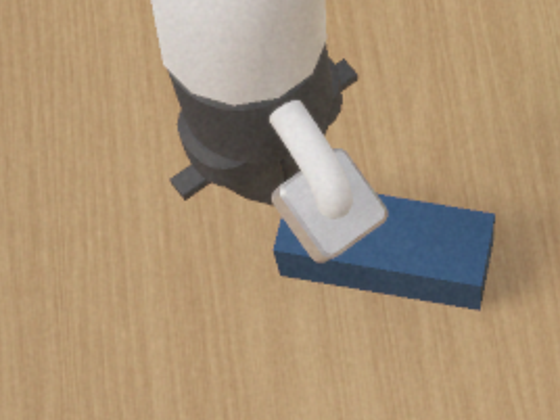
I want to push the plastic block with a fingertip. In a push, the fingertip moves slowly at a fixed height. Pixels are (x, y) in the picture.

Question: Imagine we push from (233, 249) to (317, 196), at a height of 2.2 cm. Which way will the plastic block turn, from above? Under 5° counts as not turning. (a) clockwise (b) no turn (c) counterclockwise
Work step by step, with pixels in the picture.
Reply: In the picture, it goes mostly right.
The center of mass is at (386, 245). Projected to the push's height, it's at (385, 241).
The push's line passes above the center of mass.
Pushing right, above the center of mass, turns it clockwise.
Answer: a
